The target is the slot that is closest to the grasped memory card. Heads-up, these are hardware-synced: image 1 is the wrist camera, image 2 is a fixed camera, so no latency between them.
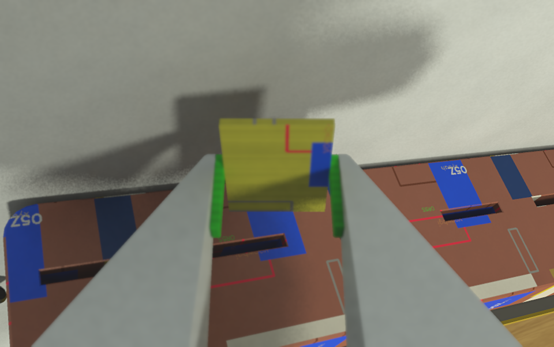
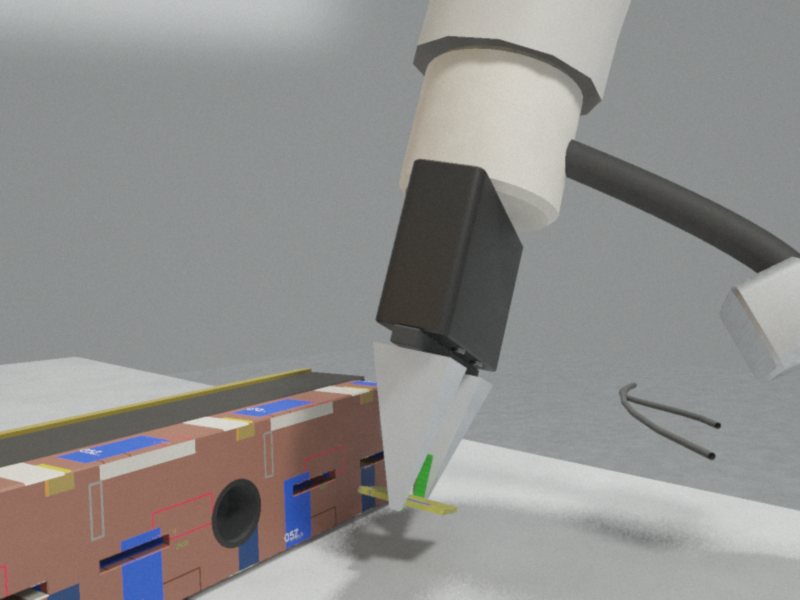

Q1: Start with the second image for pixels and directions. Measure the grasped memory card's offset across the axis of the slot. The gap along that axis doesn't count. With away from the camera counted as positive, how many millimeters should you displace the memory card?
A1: 1.6 mm

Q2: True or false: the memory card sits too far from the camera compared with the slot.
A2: False

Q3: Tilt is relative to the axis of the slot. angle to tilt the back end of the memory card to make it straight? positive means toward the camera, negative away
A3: +17°

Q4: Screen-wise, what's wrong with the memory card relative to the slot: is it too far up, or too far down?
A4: It's too far up on the screen.

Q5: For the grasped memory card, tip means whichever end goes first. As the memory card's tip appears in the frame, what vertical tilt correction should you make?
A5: Tip tilted down
